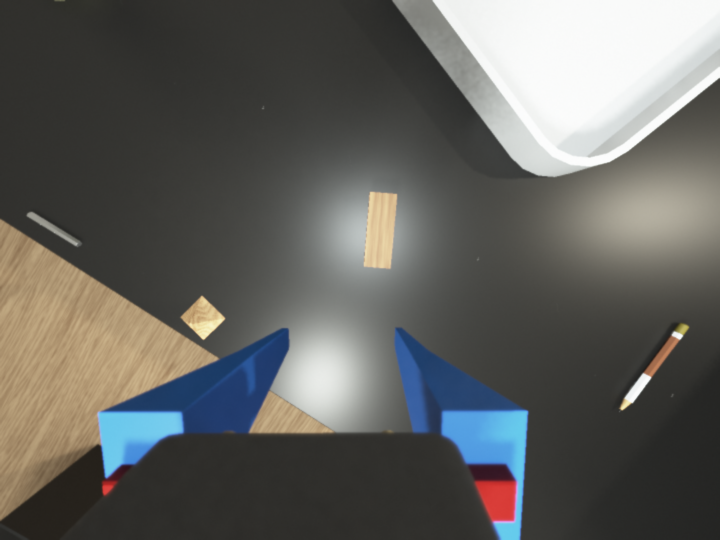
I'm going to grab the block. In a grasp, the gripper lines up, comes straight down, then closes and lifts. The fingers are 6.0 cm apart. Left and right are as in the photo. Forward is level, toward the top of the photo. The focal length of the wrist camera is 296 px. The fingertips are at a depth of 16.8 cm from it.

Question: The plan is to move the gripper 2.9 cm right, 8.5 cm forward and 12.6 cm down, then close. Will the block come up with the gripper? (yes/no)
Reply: yes

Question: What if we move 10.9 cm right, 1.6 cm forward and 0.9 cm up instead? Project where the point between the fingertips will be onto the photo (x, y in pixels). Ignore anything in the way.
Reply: (546, 314)

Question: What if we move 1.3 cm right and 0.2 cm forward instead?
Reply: (364, 333)
